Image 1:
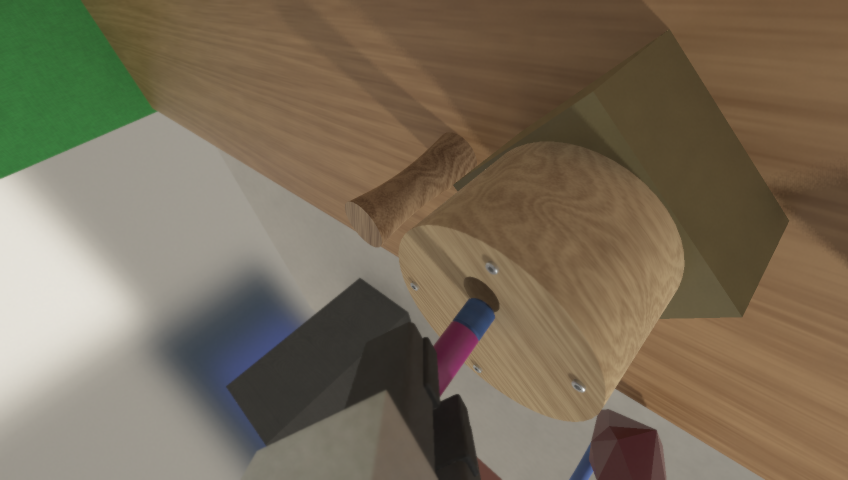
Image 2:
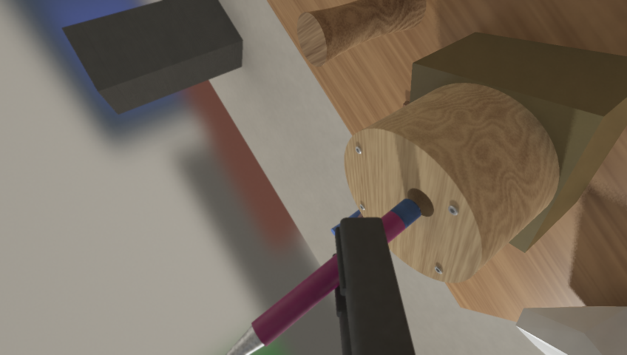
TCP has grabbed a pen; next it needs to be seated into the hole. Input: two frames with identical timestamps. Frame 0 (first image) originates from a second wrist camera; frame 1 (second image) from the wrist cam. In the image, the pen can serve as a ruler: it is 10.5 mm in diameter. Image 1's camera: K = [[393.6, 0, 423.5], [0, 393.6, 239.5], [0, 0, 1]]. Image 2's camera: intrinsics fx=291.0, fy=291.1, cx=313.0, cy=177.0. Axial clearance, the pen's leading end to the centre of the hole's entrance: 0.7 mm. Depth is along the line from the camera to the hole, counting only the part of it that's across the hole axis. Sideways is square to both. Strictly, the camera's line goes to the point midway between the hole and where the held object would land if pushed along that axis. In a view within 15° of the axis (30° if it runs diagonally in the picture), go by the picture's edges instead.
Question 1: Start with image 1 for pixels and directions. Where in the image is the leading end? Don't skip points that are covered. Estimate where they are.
(482, 307)

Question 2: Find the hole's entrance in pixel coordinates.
(481, 294)

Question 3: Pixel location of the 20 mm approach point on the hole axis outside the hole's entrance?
(439, 337)

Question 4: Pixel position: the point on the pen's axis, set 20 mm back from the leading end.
(447, 355)

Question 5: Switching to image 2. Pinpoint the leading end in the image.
(413, 206)

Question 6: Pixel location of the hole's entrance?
(420, 202)

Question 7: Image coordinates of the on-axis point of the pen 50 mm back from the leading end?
(329, 276)

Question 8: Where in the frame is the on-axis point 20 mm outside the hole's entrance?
(387, 226)

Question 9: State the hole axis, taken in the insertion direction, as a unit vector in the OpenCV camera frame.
[0.81, -0.47, 0.34]

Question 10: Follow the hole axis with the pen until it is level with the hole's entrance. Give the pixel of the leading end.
(414, 205)

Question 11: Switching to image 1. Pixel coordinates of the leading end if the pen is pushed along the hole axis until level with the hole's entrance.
(484, 305)

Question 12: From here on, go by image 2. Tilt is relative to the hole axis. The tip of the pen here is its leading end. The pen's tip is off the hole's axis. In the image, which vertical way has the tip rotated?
Up

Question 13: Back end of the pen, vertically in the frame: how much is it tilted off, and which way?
3°, down

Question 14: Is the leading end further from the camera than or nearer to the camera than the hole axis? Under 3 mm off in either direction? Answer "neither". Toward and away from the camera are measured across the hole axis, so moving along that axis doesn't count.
Further

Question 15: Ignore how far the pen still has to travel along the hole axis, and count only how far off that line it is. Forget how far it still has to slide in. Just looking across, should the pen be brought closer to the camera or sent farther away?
closer

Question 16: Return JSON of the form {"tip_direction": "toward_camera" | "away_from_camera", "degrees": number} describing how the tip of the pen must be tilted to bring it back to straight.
{"tip_direction": "away_from_camera", "degrees": 7}

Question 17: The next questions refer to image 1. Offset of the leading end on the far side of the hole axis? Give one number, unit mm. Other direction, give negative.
+4

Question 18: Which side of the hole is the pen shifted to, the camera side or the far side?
The far side, 4 mm.
